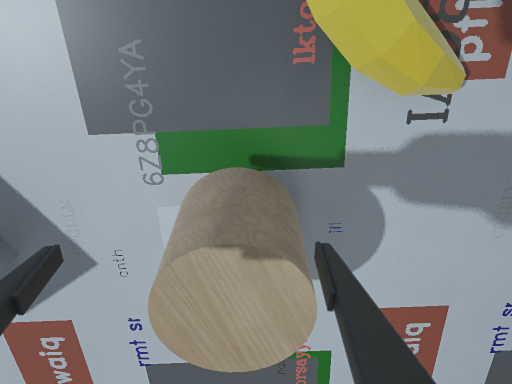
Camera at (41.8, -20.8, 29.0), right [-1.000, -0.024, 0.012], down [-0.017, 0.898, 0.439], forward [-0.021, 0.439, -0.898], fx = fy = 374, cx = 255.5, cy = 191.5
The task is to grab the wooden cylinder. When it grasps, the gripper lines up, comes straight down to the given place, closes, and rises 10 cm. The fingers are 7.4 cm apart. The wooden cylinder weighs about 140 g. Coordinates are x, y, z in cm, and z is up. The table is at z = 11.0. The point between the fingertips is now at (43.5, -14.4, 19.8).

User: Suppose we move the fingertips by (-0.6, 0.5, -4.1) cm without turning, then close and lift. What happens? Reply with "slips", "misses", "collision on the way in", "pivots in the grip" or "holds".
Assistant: misses

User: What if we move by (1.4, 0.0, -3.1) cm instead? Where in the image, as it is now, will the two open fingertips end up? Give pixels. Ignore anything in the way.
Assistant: (63, 202) and (264, 200)
